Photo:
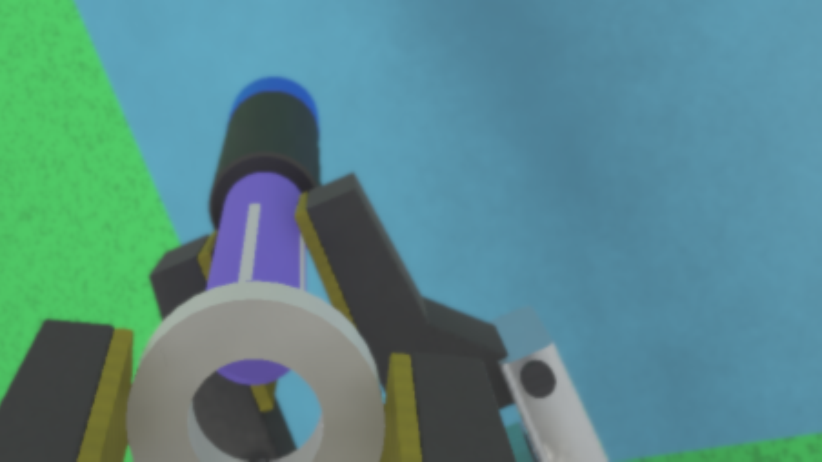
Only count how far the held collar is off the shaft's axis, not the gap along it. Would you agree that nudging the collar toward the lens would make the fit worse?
No
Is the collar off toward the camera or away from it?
away
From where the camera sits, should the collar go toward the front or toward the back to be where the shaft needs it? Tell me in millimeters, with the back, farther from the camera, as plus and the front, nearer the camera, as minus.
-1.0 mm
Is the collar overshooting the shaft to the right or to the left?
right
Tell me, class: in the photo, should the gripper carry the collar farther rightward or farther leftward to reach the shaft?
It should carry it farther leftward.
